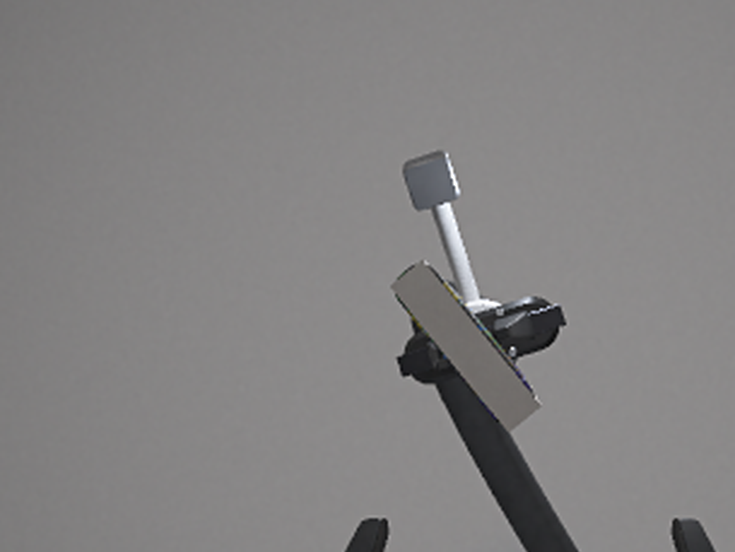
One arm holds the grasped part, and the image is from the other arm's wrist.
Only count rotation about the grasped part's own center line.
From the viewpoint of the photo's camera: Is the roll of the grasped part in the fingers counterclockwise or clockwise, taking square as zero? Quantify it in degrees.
21° counterclockwise
